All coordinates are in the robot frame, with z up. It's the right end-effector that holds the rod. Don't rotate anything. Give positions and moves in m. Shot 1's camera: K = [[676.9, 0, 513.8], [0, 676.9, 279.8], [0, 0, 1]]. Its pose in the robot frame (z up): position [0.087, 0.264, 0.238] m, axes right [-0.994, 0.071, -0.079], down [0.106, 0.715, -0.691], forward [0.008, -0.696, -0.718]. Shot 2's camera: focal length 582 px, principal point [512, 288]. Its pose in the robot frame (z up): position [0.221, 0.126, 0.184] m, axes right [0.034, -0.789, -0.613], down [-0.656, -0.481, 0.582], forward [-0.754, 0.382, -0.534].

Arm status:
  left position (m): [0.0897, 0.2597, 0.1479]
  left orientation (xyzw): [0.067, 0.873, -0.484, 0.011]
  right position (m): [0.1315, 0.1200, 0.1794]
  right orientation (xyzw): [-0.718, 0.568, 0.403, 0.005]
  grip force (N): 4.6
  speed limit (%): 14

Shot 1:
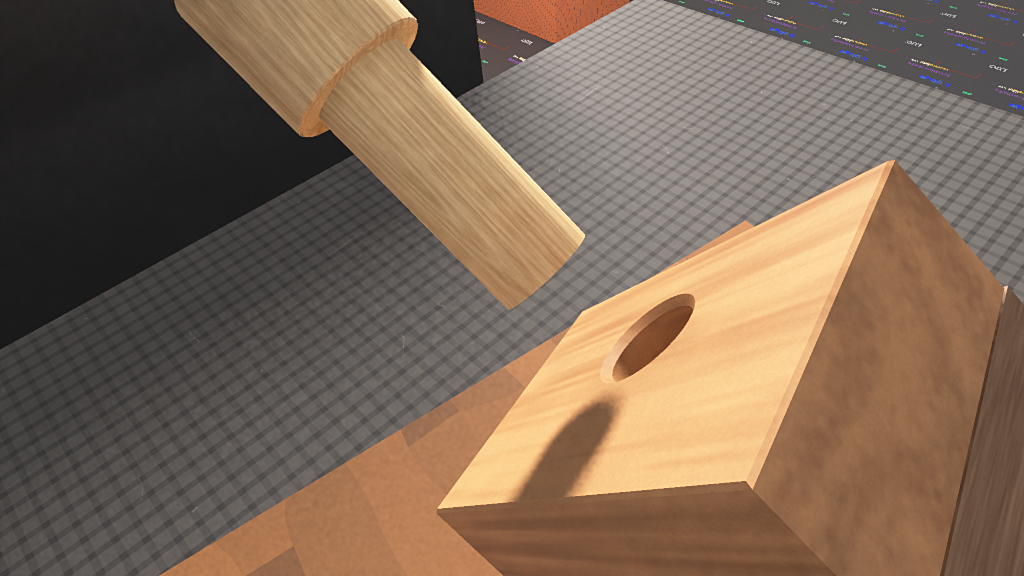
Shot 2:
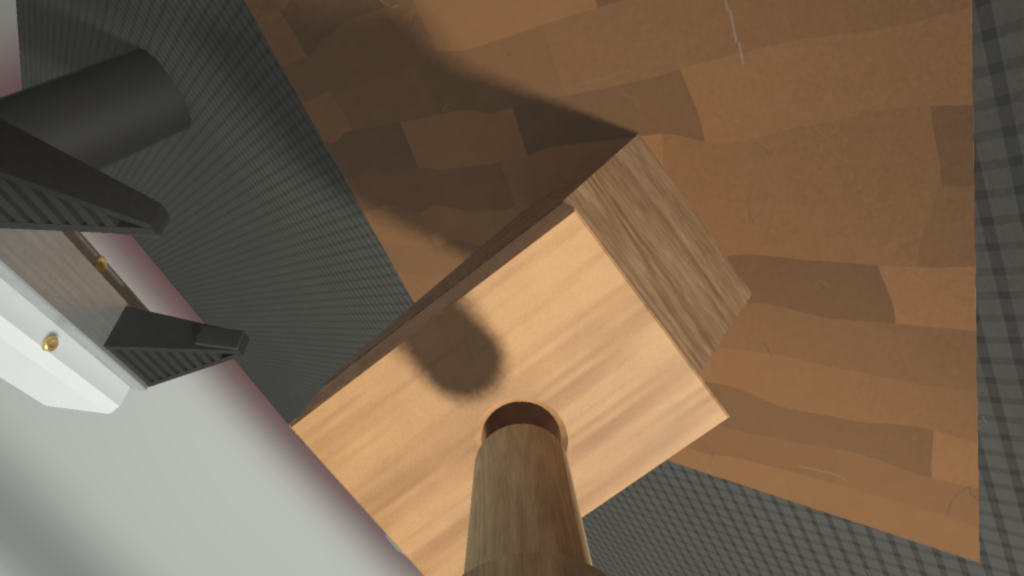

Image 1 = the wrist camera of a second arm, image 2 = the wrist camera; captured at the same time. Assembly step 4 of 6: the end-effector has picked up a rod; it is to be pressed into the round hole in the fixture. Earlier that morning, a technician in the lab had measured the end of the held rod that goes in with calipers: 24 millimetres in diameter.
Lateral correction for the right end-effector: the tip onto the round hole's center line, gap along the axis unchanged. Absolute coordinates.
[0.1268, 0.1175, 0.1821]
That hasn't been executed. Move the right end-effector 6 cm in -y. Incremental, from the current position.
[0.0000, -0.0600, 0.0000]
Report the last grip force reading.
4.6 N
